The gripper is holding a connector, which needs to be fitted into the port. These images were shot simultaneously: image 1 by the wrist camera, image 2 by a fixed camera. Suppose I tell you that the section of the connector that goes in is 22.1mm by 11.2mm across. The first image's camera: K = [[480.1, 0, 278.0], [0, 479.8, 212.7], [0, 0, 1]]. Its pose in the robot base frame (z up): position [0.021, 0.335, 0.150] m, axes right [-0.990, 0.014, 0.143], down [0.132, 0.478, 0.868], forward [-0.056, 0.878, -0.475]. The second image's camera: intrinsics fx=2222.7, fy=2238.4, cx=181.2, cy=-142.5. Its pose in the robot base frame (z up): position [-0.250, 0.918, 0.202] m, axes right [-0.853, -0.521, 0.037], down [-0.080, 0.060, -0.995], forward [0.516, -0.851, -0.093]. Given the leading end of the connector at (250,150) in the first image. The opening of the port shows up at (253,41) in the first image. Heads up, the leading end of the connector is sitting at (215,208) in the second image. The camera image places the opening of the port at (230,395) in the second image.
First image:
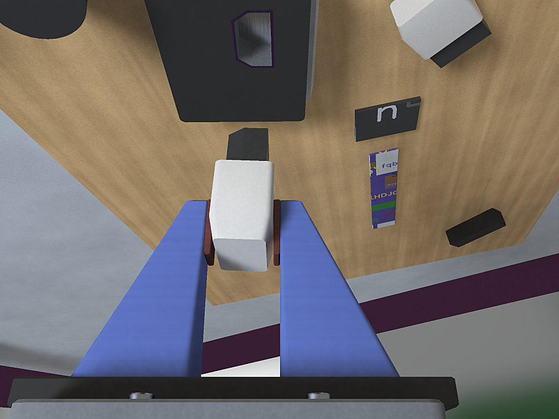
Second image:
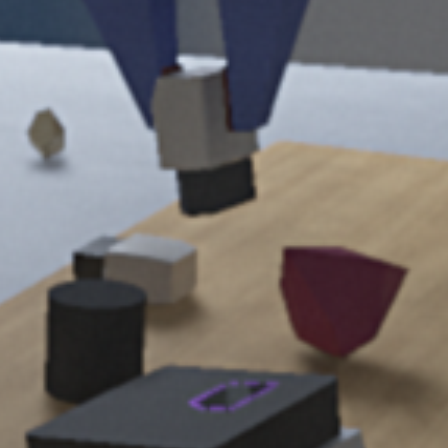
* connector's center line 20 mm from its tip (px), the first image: (245,209)
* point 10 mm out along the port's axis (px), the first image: (252,62)
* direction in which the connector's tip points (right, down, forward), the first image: [0.04, -0.88, 0.48]
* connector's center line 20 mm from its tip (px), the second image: (206,127)
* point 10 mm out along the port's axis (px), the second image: (227,355)
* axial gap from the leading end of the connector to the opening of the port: 46.3 mm
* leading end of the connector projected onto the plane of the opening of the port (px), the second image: (231,395)
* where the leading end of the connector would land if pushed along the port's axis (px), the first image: (253,40)

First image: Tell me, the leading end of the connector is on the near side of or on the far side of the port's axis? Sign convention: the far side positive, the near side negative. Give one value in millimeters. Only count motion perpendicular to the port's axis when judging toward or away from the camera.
-0.2

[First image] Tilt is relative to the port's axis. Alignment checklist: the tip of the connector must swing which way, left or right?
left

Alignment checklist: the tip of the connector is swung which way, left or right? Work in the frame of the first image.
right
